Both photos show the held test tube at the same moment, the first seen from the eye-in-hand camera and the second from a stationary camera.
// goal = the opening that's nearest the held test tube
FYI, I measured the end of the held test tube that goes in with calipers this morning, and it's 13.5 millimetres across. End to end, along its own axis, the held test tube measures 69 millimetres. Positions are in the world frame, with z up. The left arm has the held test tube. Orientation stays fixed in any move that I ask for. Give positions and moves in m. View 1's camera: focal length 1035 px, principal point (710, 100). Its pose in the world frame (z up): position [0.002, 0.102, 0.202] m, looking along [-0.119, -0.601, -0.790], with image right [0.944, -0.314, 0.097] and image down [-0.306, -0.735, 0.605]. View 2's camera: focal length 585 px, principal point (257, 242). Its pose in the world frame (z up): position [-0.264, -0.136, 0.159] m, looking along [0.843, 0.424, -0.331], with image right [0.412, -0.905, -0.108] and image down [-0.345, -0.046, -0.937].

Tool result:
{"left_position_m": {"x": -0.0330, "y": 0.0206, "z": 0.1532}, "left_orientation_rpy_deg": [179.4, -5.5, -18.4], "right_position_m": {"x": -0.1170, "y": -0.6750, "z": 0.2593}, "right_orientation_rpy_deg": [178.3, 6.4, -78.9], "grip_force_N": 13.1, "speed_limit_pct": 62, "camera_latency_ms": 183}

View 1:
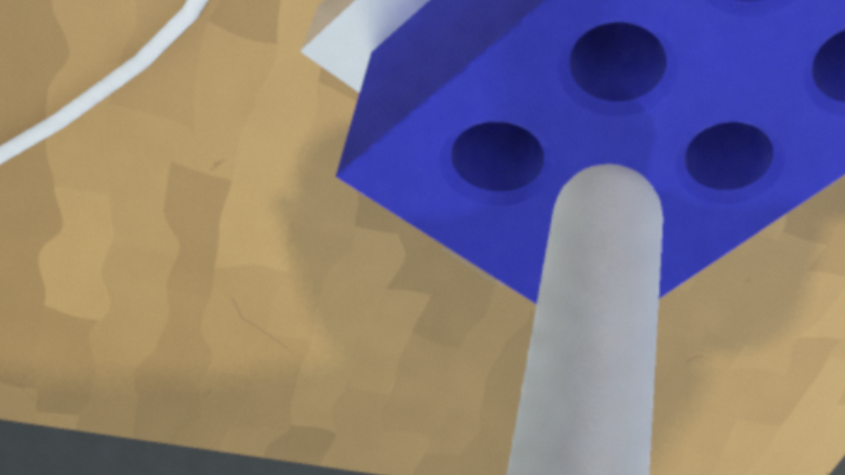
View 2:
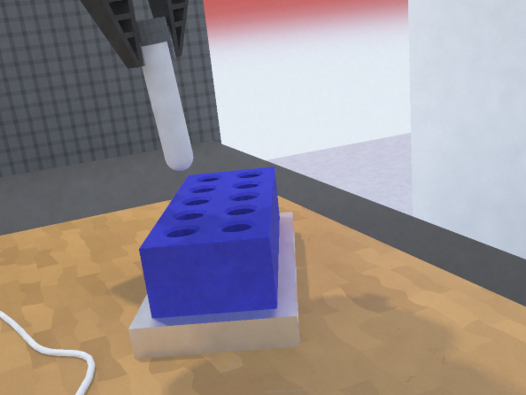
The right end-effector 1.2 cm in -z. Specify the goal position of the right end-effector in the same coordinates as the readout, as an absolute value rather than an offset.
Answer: {"x": -0.1170, "y": -0.6750, "z": 0.2473}
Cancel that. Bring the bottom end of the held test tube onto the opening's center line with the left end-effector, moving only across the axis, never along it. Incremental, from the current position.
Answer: {"x": 0.0018, "y": 0.0008, "z": 0.0000}
